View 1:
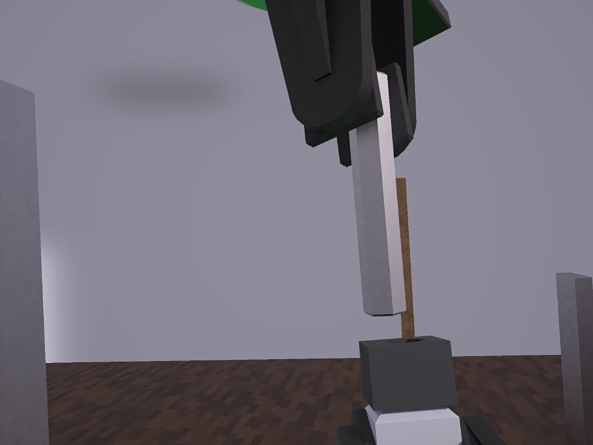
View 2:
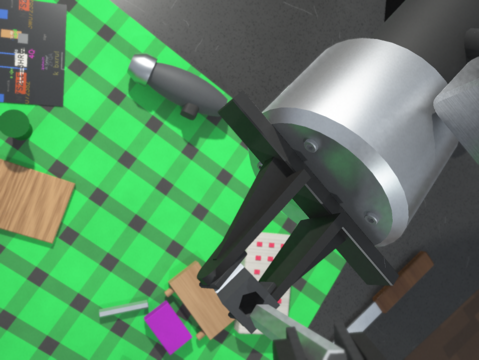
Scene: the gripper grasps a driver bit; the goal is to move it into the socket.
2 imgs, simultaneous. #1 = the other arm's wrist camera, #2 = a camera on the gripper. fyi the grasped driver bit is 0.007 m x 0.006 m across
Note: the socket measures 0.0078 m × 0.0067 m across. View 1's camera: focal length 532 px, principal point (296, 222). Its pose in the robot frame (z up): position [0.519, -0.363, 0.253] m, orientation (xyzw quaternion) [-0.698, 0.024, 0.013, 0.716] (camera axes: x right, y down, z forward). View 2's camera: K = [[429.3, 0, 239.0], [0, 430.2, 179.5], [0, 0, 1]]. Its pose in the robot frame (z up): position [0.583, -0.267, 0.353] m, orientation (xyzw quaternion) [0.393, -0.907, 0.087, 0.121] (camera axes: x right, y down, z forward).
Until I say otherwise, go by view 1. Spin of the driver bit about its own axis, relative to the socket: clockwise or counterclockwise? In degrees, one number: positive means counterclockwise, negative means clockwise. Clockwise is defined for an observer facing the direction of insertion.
-18
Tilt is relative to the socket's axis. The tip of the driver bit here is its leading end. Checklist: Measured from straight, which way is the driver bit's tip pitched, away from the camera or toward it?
The tip is pitched 7° away from the camera.
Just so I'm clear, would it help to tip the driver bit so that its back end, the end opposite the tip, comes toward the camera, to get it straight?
No
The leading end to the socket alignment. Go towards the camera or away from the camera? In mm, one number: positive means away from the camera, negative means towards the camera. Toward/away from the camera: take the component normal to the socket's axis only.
0.4
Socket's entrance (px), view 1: (401, 340)
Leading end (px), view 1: (384, 313)
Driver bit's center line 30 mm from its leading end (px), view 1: (370, 131)
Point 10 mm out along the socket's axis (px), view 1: (395, 279)
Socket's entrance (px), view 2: (251, 304)
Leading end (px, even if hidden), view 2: (261, 315)
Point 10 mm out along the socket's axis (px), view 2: (261, 316)
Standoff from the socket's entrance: 4.6 mm
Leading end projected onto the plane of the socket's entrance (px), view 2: (256, 309)
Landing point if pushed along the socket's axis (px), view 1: (387, 342)
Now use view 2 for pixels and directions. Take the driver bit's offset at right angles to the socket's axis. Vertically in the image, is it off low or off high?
Low
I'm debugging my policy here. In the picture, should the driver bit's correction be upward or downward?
Upward
